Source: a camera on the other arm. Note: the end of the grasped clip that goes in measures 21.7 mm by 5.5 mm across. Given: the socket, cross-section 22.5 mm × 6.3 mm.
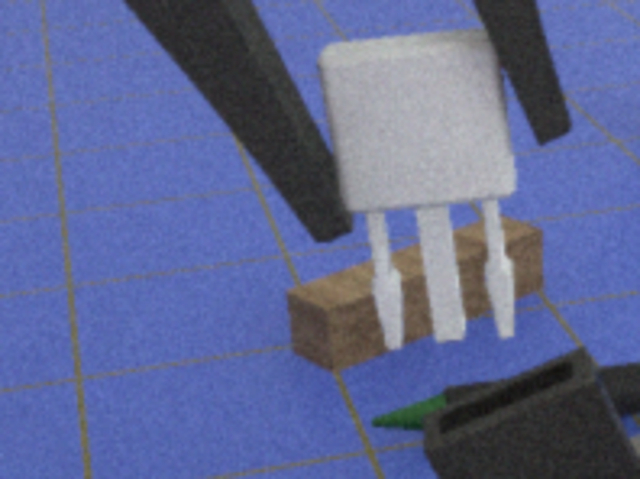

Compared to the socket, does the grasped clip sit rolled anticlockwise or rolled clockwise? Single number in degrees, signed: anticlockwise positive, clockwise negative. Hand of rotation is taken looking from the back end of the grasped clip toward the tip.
-5
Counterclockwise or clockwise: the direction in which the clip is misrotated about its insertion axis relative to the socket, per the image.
clockwise
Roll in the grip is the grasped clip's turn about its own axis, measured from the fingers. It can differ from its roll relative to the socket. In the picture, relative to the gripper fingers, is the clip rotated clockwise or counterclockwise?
It's rotated clockwise.
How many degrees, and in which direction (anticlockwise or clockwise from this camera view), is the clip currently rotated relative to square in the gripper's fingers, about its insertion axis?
5°, clockwise
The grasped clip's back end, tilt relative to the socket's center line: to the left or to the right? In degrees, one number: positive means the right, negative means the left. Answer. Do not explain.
17
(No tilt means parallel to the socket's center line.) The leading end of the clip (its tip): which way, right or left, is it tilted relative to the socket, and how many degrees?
Left, 17°
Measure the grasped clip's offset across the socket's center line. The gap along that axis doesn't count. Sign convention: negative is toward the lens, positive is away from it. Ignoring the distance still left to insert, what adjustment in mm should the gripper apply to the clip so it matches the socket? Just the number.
-8.4
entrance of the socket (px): (505, 397)
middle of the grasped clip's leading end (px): (451, 335)
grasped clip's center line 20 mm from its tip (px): (433, 215)
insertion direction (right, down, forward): [0.40, 0.79, 0.47]
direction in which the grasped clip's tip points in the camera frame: [0.11, 0.86, 0.50]
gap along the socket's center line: 9.7 mm
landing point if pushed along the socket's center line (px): (477, 385)
